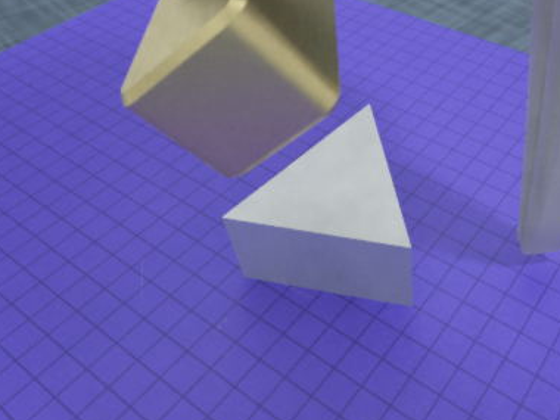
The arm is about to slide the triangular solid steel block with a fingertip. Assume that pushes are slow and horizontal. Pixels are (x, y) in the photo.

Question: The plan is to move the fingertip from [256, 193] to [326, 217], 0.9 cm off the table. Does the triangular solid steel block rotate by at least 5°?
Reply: No
